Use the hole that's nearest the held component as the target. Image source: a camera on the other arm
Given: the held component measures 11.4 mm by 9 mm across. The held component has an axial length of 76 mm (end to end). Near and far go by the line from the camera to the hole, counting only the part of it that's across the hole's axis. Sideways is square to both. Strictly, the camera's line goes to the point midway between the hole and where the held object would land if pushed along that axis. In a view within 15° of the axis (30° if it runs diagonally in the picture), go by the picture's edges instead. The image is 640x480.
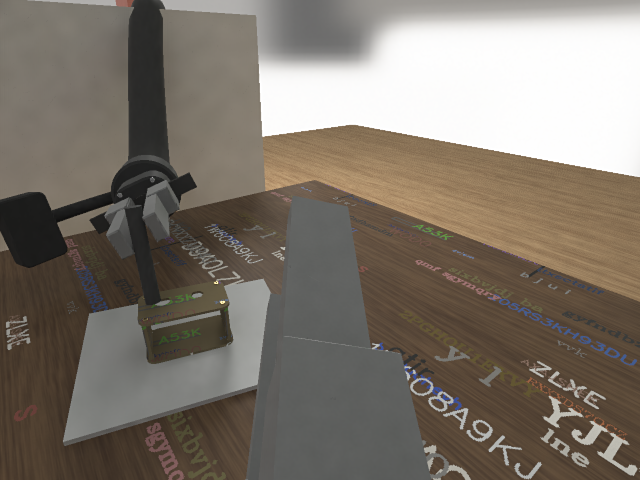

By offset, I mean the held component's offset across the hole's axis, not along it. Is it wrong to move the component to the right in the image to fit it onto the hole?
No
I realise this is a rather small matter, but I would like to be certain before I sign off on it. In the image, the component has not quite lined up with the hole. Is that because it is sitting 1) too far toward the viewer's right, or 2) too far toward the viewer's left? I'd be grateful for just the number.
2
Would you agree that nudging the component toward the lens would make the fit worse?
Yes
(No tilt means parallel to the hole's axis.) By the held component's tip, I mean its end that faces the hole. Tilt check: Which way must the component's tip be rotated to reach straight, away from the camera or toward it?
The tip must be rotated 9.2° away from the camera.
